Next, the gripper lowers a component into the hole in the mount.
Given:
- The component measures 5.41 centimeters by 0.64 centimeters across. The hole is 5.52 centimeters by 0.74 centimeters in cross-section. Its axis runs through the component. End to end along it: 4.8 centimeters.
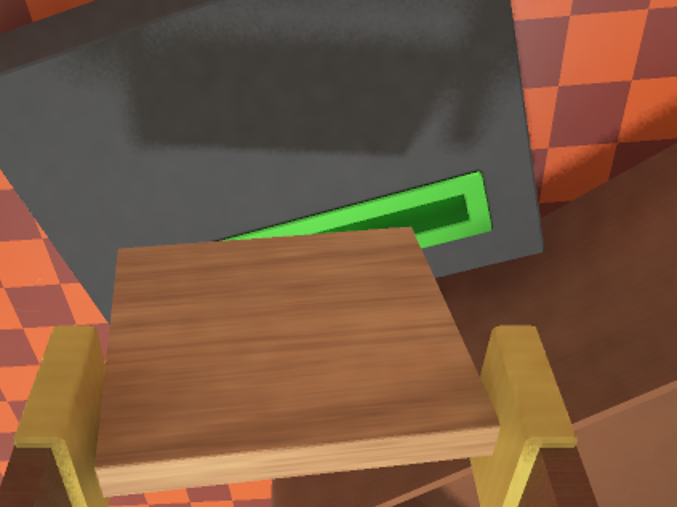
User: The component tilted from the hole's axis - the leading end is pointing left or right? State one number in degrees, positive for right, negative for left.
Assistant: -7
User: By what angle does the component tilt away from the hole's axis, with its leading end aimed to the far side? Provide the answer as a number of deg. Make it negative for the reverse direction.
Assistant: 2
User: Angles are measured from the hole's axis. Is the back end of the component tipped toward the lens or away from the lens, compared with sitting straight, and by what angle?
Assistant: Toward the lens, 2°
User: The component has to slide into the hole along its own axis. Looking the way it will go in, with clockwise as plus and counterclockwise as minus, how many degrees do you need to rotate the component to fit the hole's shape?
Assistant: -18°
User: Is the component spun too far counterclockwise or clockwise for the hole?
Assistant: Clockwise
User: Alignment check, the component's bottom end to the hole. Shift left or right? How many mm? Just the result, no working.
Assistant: Right, 16 mm
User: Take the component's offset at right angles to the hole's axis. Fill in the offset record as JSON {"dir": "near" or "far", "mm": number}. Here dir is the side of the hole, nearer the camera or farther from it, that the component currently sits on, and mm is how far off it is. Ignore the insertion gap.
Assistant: {"dir": "near", "mm": 18}
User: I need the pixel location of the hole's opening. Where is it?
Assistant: x=347, y=239
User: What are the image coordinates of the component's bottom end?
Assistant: x=267, y=250
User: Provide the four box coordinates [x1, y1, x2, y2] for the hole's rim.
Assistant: [229, 195, 470, 279]
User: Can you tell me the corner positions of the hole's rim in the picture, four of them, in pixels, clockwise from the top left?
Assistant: x=229, y=256, x=464, y=195, x=470, y=220, x=240, y=279
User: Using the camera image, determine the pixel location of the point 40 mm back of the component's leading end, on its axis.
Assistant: x=296, y=416
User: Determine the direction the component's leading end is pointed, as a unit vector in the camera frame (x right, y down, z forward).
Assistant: [-0.12, -0.60, 0.79]
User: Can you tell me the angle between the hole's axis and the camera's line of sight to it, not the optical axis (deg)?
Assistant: 39°
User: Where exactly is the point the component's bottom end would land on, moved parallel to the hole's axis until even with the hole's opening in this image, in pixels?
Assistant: x=270, y=176
